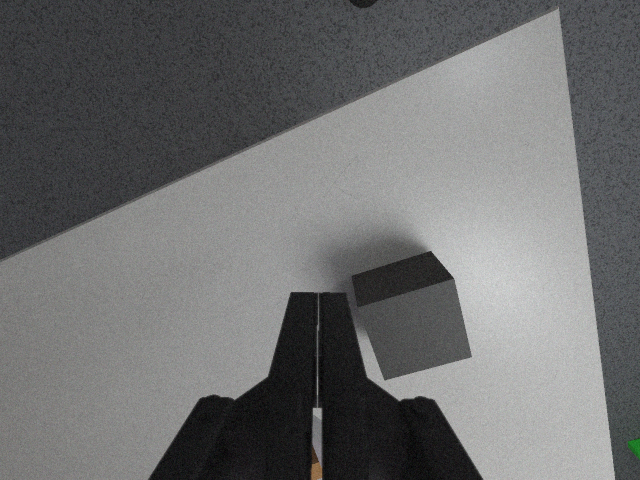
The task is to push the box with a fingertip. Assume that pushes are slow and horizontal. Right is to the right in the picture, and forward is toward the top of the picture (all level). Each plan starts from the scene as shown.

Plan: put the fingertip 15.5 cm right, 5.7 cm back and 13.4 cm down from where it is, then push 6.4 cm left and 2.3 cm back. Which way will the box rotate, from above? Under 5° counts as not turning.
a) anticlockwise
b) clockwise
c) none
c

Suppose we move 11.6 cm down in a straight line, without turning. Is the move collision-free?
Yes

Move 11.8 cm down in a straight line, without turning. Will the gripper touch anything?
No.
